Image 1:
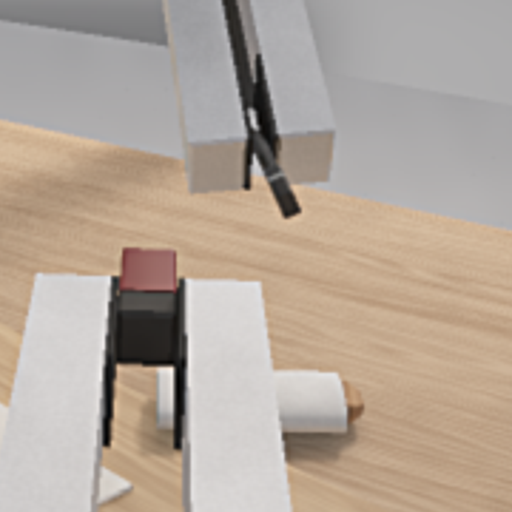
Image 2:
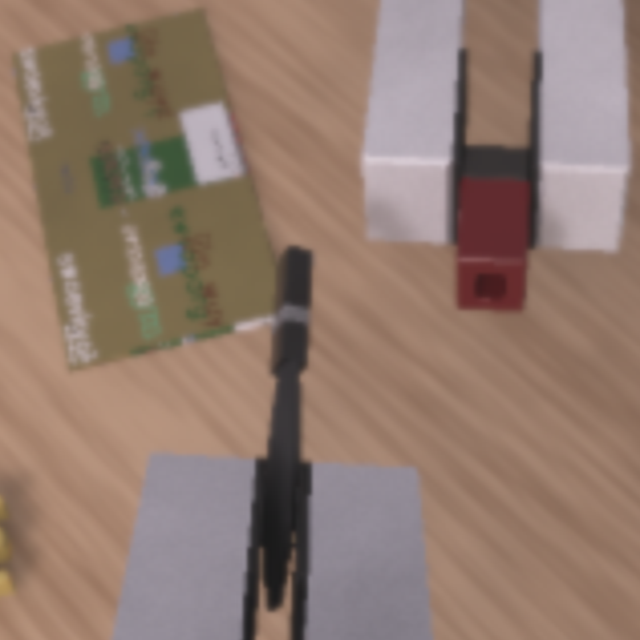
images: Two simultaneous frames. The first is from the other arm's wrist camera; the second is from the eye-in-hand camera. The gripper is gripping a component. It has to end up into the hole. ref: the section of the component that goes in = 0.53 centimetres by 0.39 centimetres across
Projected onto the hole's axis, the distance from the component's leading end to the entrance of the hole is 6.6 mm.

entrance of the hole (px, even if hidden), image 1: (148, 274)
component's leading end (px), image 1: (288, 205)
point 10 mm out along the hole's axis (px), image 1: (148, 249)
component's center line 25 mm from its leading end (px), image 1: (269, 167)
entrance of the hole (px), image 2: (490, 287)
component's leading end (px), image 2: (295, 256)
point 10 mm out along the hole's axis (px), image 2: (487, 341)
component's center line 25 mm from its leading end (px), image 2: (285, 416)
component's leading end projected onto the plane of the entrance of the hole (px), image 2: (300, 220)
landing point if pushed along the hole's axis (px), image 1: (292, 220)
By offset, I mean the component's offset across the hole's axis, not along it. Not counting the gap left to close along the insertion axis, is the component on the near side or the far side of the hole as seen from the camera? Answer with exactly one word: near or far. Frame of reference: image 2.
near
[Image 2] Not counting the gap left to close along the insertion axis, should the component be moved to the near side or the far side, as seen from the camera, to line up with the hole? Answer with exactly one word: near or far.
far
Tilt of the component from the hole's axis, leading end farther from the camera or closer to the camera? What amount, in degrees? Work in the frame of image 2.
7° closer
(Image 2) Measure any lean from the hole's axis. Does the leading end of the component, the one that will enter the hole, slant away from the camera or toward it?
toward
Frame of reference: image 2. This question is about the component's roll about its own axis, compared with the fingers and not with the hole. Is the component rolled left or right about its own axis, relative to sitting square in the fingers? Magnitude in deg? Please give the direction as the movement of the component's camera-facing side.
Hard to tell from this view: somewhere between 7° right and 36° right. I'd look again from closer, or from another side.
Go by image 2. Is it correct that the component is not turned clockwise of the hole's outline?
No
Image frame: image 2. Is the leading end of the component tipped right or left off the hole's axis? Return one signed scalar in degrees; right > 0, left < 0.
-4
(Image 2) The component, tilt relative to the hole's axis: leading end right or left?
left
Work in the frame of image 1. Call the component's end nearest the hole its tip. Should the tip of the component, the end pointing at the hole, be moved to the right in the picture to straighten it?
No
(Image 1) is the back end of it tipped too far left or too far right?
left
